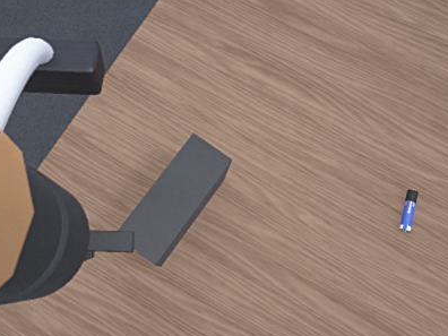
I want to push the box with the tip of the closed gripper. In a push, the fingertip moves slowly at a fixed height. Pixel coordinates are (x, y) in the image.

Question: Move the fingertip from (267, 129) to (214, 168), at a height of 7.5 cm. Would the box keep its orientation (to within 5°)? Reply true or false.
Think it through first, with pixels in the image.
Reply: In the image, it goes mostly left.
The center of mass is at (176, 204). Projected to the push's height, it's at (175, 197).
The push's line passes through the center of mass.
Pushing left, through the center of mass, slides it with almost no turn.
Answer: true
